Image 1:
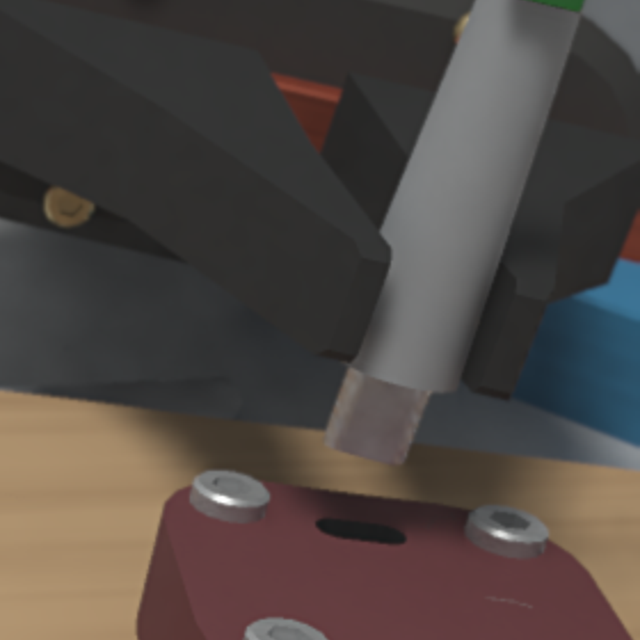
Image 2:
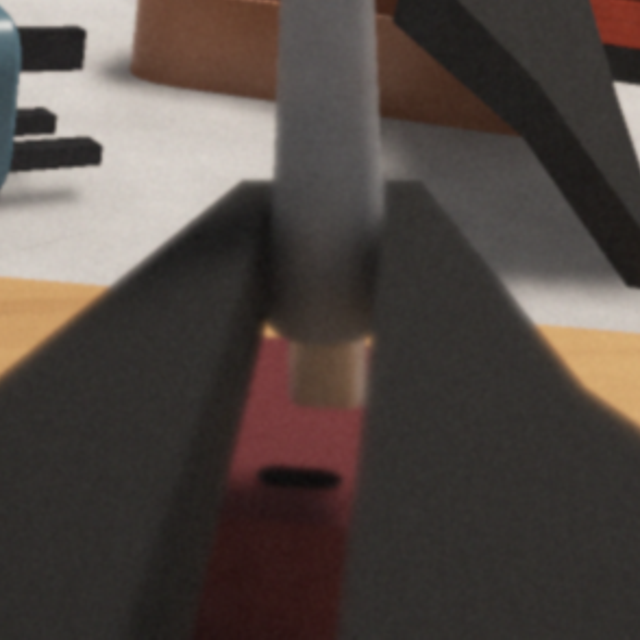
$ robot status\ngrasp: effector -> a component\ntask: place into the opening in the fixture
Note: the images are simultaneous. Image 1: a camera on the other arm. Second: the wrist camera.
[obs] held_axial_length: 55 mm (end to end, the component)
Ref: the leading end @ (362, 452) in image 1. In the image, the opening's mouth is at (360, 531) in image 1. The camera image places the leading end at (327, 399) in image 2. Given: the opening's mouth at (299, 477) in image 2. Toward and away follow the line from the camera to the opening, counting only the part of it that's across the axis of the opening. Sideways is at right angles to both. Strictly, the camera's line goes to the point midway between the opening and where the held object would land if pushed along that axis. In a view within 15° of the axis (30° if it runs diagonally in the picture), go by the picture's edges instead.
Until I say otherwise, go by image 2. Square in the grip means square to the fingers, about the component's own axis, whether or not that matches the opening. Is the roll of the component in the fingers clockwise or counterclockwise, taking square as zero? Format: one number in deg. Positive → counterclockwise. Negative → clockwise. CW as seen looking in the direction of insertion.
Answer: -4.7
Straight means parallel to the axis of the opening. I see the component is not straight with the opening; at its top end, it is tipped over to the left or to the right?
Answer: It is tipped to the left.
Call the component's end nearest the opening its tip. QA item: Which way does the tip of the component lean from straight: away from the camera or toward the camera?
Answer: The tip leans 5.1° away from the camera.
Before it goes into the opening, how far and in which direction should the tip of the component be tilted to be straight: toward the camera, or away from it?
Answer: 5.1° toward the camera
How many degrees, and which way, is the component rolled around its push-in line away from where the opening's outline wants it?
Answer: 7.3° clockwise.
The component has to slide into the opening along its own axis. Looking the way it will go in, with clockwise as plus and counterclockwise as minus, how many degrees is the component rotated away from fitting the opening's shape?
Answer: +7.3°
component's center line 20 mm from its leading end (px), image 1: (455, 201)
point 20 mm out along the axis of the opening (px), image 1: (430, 290)
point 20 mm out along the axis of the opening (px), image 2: (326, 233)
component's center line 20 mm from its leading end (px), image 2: (327, 160)
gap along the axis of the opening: 7 mm
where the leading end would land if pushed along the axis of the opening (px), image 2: (318, 479)
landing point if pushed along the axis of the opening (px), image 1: (340, 528)
